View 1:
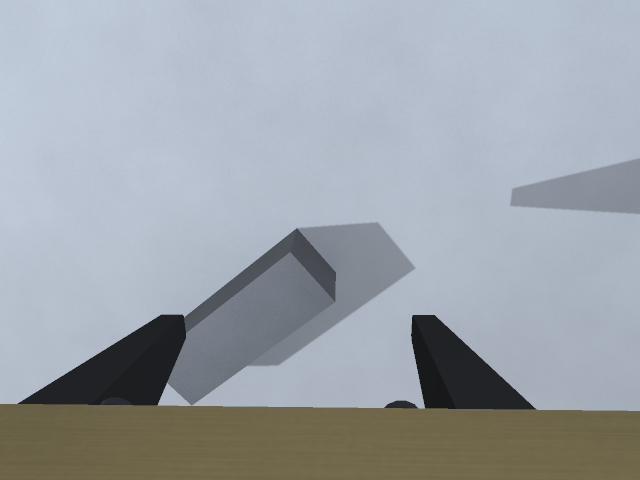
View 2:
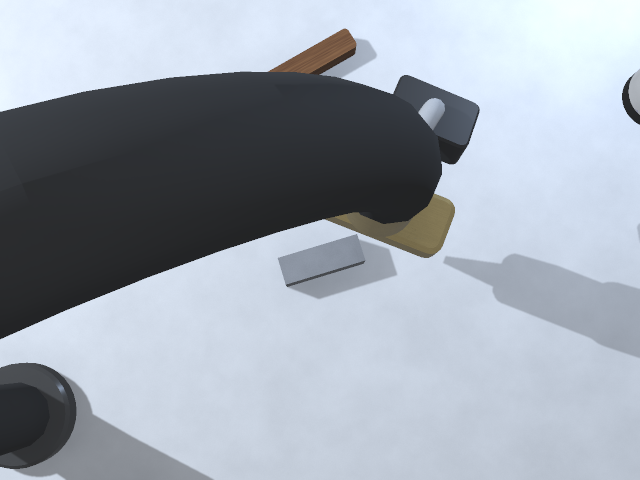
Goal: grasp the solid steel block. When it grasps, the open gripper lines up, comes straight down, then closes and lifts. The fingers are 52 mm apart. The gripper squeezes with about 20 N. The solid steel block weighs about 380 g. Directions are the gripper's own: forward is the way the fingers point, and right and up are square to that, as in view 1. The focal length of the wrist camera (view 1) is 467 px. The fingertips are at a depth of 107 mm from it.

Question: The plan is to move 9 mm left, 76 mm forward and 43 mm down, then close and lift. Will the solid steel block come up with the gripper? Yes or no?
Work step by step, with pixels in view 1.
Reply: Open fingertips: (232, 322) and (358, 322)
Their height above the table: 8 mm
Way in: a finger hits the solid steel block at (222, 352).
Answer: No

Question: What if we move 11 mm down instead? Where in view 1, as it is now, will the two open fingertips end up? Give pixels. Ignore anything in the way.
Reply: (190, 367) and (409, 369)

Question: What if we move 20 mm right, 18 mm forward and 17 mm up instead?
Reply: (276, 230) and (484, 229)

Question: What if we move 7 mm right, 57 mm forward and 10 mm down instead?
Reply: (258, 269) and (407, 269)

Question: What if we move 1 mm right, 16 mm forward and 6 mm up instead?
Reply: (206, 275) and (409, 275)

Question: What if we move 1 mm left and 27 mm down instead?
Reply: (193, 419) and (402, 421)

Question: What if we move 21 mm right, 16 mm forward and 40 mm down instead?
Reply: (289, 417) and (471, 419)

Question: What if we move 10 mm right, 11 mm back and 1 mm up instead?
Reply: (216, 348) and (470, 349)
